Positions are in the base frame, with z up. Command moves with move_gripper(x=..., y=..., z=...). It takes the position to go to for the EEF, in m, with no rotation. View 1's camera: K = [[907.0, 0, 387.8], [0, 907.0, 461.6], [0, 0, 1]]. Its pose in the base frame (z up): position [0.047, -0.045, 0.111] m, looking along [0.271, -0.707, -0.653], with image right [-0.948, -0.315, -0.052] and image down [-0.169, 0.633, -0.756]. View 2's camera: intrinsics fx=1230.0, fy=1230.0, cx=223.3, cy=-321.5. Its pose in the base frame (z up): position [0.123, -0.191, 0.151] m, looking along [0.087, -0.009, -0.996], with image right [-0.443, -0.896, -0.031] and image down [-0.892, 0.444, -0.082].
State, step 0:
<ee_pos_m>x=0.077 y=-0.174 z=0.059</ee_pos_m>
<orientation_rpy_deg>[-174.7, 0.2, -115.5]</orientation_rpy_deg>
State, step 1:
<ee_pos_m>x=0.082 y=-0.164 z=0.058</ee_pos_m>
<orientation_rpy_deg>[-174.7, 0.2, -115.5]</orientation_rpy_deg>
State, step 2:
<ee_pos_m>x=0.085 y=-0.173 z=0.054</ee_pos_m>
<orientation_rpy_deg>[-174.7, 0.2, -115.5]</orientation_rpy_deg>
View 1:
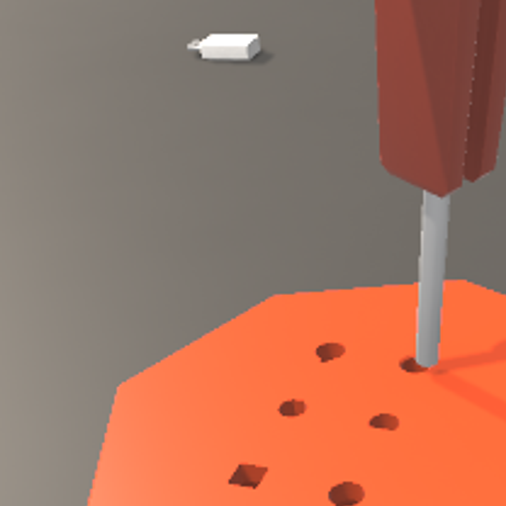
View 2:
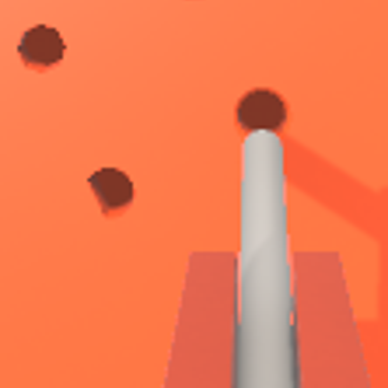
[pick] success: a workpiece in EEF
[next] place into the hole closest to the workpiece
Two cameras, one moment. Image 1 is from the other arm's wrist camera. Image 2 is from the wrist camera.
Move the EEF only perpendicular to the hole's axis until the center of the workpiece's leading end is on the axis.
move_gripper(x=0.088, y=-0.174, z=0.054)
